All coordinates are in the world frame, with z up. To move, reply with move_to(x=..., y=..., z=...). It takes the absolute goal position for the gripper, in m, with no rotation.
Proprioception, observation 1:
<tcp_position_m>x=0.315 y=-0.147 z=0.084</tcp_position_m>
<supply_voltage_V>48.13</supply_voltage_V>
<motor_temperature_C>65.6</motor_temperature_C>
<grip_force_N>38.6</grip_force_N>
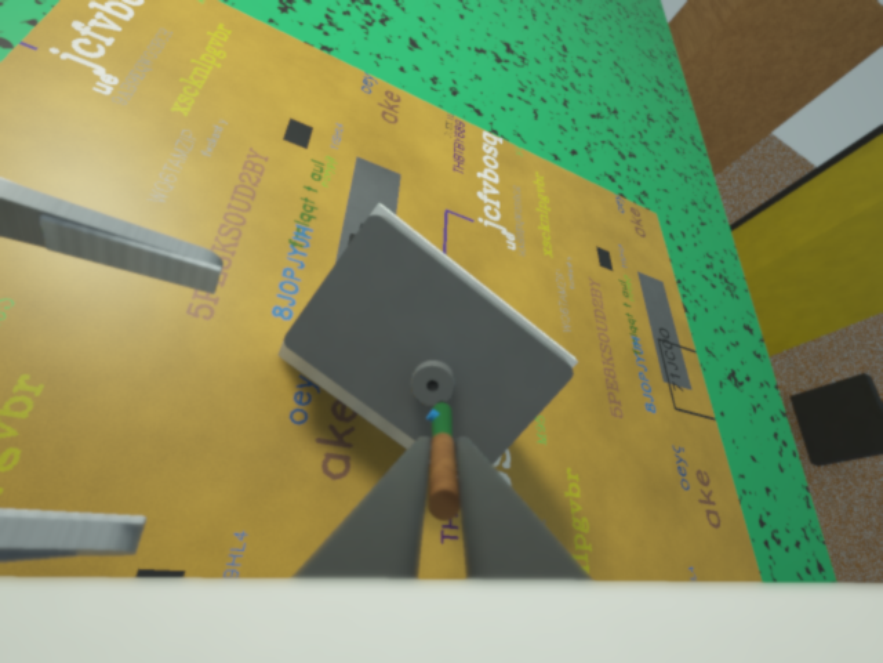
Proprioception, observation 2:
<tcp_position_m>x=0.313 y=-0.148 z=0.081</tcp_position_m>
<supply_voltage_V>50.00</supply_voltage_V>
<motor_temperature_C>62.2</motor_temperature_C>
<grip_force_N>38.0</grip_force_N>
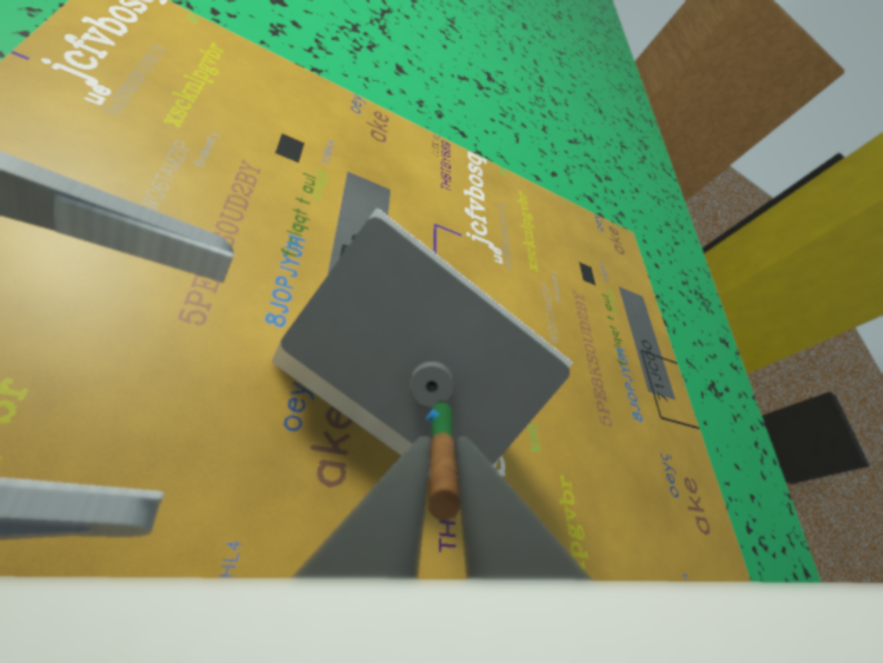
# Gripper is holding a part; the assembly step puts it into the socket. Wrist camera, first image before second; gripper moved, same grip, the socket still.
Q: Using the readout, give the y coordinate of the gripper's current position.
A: -0.148 m
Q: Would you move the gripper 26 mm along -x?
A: move_to(x=0.287, y=-0.148, z=0.081)
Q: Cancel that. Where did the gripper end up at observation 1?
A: x=0.315 y=-0.147 z=0.084
